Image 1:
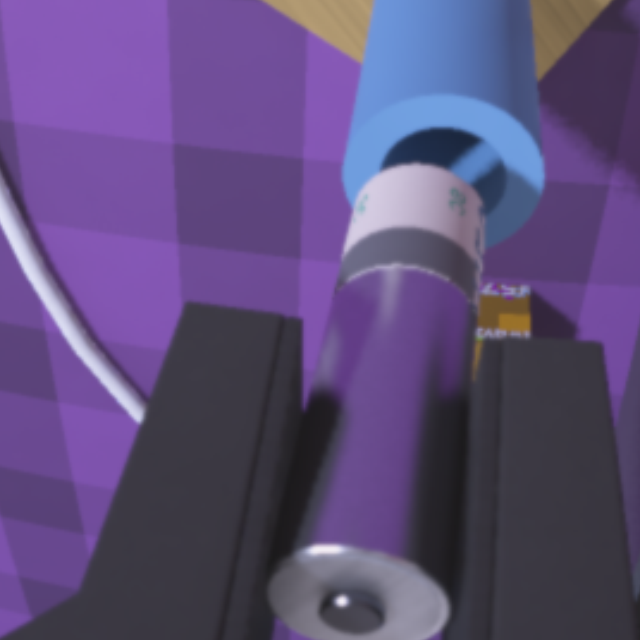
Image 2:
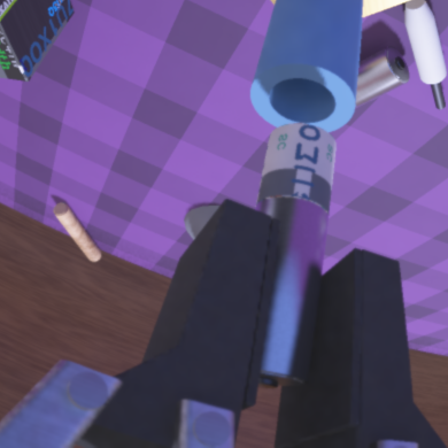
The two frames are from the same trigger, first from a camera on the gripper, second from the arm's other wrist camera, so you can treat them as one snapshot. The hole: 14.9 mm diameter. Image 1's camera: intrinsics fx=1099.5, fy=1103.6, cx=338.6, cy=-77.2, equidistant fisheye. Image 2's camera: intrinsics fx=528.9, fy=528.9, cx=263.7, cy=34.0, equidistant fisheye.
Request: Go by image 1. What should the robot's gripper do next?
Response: Tilt the held part's back end 2° right, pivoting on its leading end. Move the held part 2.3 mm right and 1.6 mm to the far side. Then push it straight in.
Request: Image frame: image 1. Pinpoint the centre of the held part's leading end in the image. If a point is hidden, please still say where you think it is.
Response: [419, 216]
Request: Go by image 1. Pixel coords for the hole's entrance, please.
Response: [443, 179]
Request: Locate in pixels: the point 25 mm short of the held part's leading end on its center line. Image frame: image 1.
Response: [393, 378]
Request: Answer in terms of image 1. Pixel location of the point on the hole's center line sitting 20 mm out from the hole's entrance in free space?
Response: [435, 296]
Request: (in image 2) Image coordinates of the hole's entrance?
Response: [302, 101]
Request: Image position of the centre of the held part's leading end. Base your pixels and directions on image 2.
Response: [302, 141]
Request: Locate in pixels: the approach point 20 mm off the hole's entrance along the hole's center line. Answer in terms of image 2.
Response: [287, 176]
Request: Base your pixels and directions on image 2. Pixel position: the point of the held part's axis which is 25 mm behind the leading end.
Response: [286, 249]
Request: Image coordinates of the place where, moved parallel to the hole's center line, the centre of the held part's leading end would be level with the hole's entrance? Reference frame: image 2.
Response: [308, 109]
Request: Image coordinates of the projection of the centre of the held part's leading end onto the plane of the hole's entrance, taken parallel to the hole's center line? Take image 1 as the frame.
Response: [424, 167]
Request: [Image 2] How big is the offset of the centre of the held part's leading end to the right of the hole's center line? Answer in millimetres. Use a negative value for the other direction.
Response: 1.6
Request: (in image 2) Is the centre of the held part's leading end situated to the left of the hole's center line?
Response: No
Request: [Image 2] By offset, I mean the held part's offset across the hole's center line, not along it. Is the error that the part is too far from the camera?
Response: Yes
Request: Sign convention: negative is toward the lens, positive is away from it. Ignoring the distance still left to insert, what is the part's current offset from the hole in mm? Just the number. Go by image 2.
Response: 2.3
